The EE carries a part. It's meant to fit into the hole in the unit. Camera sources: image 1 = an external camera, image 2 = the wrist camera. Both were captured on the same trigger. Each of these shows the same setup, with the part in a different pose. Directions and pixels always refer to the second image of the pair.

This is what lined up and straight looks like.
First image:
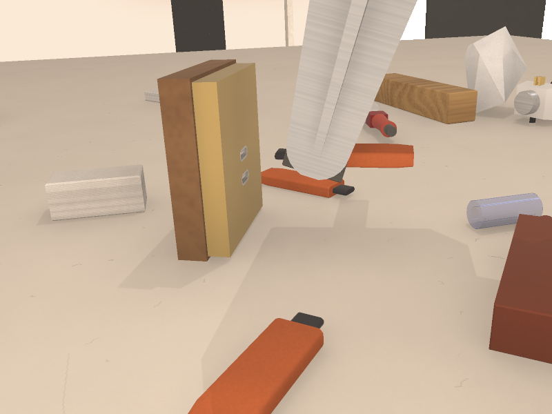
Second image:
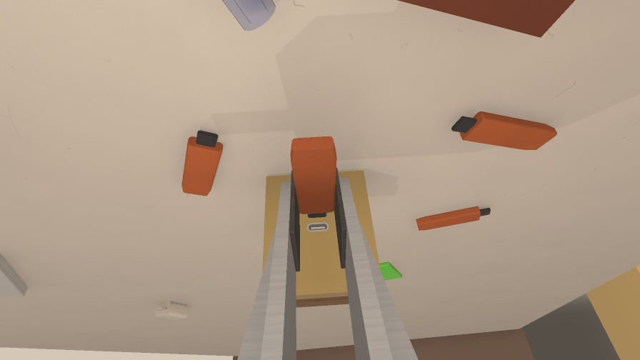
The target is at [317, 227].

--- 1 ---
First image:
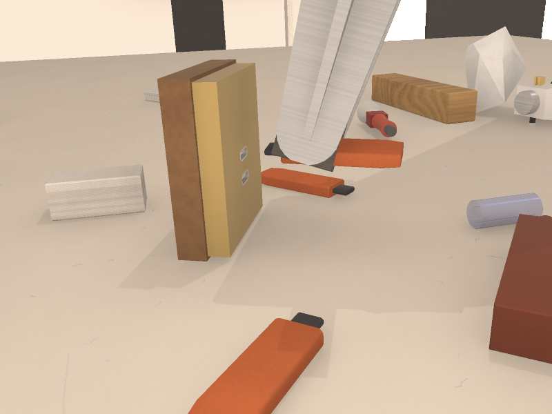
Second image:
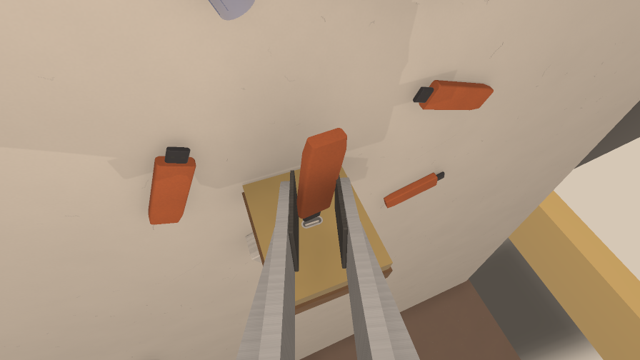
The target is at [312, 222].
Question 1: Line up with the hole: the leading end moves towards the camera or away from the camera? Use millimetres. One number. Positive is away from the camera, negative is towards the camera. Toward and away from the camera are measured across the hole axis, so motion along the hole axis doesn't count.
1.9
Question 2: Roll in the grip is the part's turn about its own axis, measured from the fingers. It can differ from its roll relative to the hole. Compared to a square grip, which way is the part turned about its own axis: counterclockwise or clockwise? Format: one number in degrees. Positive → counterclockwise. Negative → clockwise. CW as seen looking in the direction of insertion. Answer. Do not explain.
26
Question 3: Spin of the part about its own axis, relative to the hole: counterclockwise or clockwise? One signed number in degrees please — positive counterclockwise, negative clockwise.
8
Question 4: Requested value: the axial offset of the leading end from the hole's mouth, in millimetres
8.9

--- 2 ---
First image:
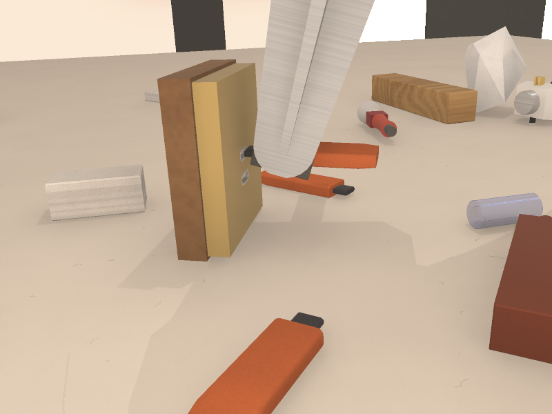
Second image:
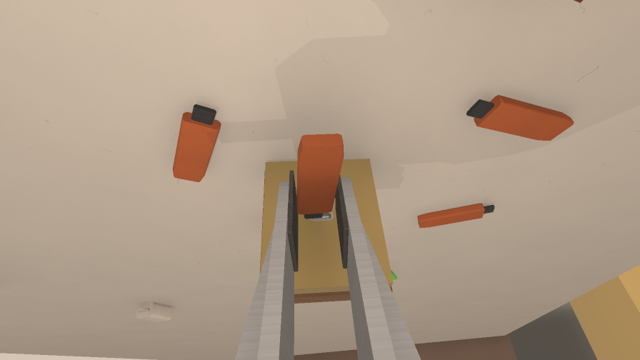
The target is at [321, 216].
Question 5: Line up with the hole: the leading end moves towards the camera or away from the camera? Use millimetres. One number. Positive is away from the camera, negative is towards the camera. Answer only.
0.3
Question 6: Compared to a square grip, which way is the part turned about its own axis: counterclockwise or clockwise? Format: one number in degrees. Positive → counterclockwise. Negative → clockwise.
3
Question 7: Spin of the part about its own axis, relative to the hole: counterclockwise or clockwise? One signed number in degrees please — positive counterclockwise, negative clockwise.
3
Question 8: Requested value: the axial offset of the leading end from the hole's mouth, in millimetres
0.3
